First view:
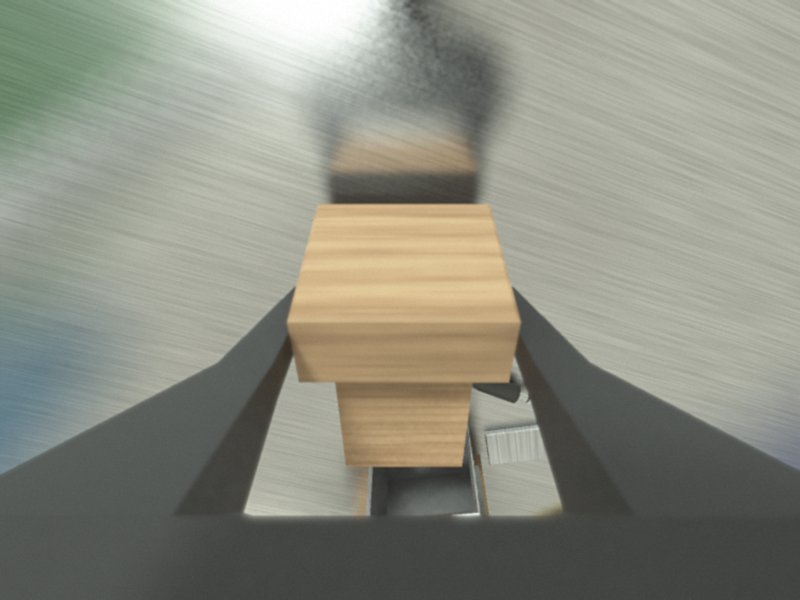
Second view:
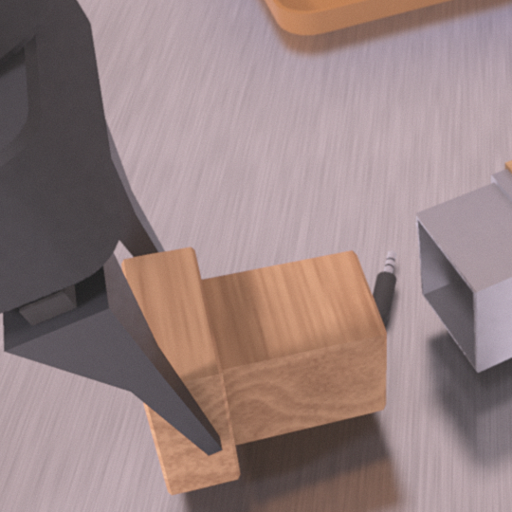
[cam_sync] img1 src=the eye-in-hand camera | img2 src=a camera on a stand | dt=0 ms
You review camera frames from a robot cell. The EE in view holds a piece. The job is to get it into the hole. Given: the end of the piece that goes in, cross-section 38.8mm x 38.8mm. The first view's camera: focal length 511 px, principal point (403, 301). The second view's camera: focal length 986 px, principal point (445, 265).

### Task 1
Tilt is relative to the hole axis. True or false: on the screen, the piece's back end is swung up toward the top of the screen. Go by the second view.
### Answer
True
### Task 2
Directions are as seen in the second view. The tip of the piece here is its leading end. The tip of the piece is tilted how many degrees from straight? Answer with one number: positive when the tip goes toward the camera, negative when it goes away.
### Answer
+2.2°
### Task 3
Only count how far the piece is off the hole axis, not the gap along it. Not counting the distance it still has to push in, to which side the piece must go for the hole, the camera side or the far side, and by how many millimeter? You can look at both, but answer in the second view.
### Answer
To the far side, 0.9 mm.
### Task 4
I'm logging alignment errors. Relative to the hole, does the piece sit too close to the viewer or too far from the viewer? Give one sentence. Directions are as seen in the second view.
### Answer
It sits too close to the viewer.
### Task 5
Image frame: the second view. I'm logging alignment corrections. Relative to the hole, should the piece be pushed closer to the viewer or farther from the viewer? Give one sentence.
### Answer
It should be pushed farther from the viewer.
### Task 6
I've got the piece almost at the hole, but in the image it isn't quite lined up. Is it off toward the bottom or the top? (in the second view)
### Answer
bottom
